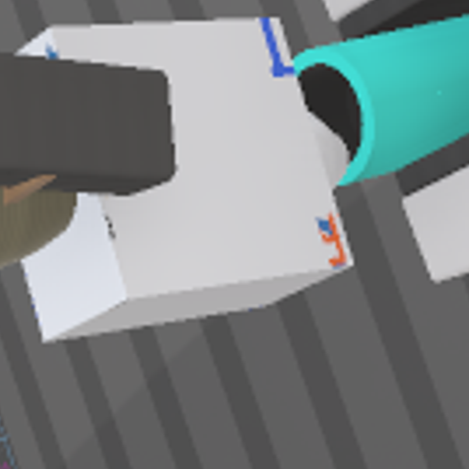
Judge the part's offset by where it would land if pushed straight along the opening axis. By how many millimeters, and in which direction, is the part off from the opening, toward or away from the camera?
0.8 mm toward the camera
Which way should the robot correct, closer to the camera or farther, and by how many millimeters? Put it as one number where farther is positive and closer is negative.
+0.8 mm
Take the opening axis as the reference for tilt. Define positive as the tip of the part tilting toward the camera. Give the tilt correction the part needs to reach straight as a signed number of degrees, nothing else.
4
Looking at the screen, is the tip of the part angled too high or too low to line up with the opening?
Too low
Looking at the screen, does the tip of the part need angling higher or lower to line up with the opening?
Higher
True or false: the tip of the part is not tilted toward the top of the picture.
True
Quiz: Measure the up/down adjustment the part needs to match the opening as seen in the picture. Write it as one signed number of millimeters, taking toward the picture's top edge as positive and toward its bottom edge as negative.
+3.5 mm
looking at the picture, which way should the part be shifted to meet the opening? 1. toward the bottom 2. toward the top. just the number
2
